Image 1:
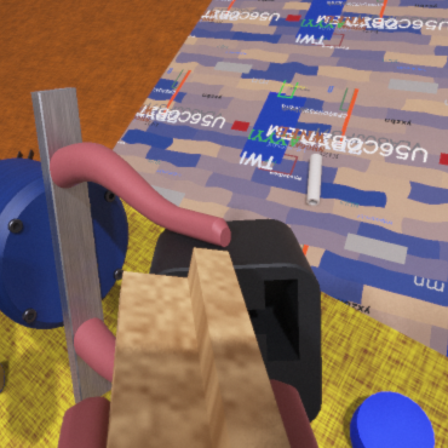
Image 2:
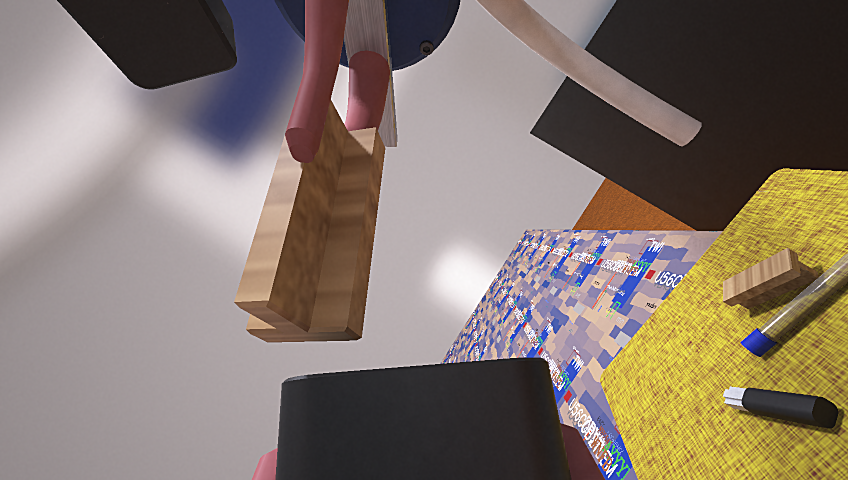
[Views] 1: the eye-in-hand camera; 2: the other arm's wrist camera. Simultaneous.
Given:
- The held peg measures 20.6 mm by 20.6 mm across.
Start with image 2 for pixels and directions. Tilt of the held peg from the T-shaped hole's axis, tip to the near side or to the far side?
Near side
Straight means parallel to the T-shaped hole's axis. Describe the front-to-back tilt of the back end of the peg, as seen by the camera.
Leaning away from the camera
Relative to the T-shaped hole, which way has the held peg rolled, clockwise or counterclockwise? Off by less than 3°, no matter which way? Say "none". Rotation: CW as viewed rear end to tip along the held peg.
Clockwise
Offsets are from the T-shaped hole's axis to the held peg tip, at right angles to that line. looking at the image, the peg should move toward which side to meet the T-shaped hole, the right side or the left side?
the right side
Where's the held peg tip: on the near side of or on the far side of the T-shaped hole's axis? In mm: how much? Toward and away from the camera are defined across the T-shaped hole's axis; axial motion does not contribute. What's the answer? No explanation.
Near side, 14 mm
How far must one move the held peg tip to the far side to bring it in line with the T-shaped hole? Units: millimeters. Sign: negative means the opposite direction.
+14
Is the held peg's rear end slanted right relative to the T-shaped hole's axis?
Yes
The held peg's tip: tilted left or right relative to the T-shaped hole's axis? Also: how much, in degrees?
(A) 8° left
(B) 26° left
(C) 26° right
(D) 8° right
A
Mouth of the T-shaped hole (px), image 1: [253, 322]
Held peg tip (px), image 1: [170, 287]
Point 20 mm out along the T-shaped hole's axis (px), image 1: [263, 380]
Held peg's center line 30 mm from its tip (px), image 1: [180, 404]
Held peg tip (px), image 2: [285, 326]
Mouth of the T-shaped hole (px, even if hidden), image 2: [379, 381]
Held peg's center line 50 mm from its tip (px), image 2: [331, 122]
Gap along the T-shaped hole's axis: 9 mm
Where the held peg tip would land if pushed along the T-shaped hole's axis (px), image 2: [281, 381]
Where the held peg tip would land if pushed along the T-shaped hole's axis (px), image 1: [173, 267]
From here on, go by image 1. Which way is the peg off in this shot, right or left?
It's off to the left.
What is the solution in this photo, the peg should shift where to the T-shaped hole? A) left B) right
B
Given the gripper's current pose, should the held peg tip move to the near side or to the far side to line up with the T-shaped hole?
Far side
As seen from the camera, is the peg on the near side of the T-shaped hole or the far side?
near
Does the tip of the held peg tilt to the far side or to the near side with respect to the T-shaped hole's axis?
Near side
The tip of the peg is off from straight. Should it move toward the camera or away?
away
